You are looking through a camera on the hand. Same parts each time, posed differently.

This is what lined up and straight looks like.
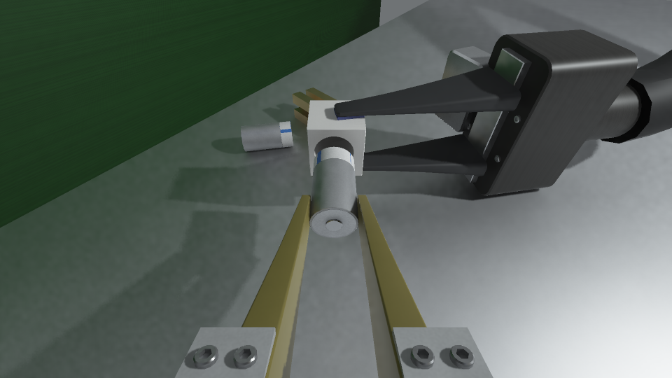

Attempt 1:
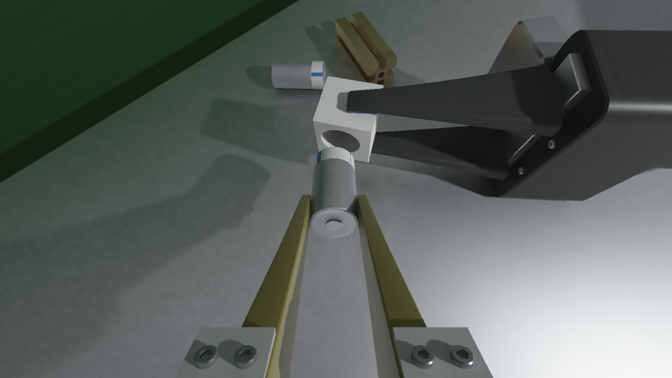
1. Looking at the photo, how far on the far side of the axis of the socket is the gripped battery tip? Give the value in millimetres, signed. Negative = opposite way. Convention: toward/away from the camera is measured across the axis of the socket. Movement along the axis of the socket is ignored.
+0.1
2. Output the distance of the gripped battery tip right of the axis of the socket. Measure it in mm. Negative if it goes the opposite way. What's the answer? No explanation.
-0.2
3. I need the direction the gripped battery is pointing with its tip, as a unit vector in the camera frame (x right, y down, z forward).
[0.00, -0.71, 0.70]
